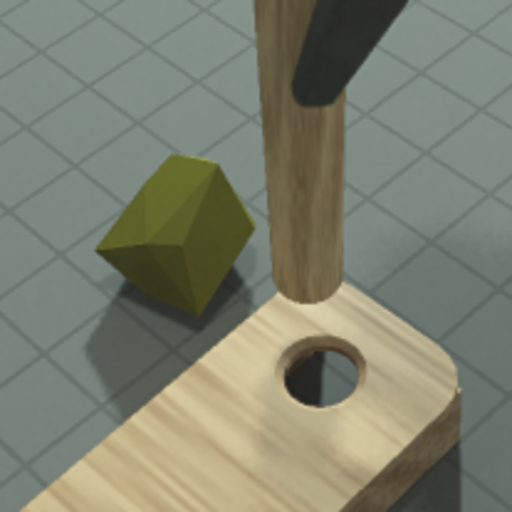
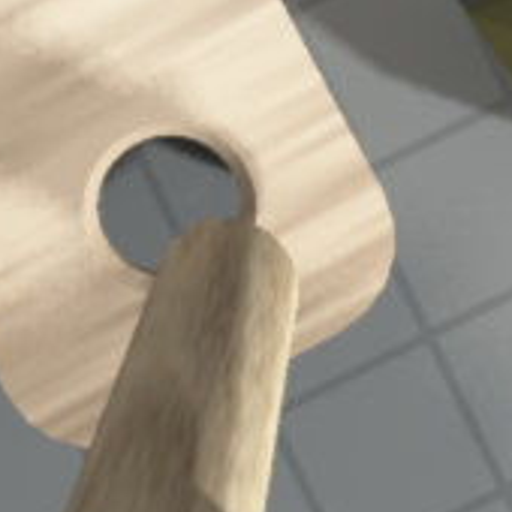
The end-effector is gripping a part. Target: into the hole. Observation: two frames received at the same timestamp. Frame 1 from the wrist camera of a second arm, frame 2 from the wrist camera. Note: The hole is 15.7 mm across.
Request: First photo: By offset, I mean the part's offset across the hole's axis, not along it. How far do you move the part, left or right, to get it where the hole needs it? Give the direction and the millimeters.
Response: 0.7 mm right

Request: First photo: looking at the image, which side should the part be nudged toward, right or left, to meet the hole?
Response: right

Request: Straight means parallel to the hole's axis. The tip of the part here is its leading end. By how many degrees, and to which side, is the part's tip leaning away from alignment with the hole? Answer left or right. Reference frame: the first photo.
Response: 2.1 degrees, left

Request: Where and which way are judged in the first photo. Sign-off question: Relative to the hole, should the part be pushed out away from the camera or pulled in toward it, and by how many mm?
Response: In toward the camera, 3.8 mm

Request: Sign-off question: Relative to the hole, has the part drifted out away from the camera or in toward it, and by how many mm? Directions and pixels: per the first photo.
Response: Out away from the camera, 3.8 mm

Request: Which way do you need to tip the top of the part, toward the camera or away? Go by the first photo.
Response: away

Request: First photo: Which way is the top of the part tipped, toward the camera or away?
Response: toward
